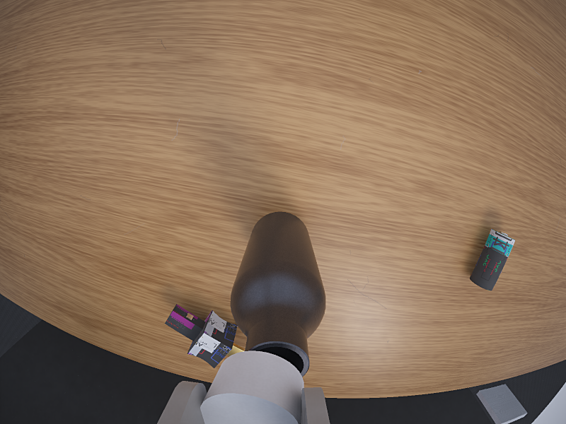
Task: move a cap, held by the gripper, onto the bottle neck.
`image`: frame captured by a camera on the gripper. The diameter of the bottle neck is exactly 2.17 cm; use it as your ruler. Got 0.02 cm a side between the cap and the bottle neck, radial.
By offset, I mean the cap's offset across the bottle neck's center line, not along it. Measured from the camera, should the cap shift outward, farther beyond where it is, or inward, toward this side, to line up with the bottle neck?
Inward

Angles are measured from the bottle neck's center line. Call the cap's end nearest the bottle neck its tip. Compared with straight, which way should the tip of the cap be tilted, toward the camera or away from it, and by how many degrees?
Toward the camera, 4°

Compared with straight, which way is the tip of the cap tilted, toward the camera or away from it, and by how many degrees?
Away from the camera, 4°

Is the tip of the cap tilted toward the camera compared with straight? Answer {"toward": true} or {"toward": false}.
{"toward": false}

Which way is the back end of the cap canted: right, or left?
It's canted left.

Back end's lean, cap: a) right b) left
b

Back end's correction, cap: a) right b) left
a

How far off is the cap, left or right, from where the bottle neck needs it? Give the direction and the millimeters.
4.6 mm left

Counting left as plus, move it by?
-4.6 mm

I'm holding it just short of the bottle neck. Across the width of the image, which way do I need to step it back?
To the right.
